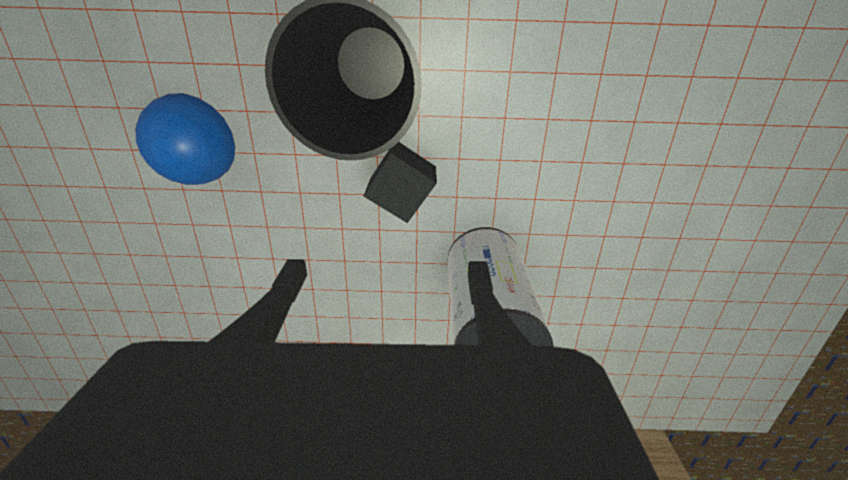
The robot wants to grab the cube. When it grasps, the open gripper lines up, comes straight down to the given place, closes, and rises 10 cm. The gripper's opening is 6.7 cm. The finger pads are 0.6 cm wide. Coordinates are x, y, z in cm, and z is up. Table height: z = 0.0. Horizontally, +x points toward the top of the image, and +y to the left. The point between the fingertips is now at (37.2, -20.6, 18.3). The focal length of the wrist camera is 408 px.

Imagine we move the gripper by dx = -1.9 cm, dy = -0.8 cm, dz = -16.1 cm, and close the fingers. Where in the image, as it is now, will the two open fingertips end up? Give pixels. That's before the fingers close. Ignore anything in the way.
(375, 178) and (460, 179)

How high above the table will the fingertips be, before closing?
2.2 cm

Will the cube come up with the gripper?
No.

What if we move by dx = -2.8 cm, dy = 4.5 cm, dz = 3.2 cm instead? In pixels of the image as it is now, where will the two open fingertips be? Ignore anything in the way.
(177, 374) and (352, 376)

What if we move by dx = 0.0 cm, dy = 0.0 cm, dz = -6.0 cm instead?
(336, 209) and (459, 210)

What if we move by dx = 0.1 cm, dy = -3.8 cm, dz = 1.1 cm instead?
(395, 280) and (567, 282)

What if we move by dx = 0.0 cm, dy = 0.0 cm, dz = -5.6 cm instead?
(334, 212) and (459, 213)
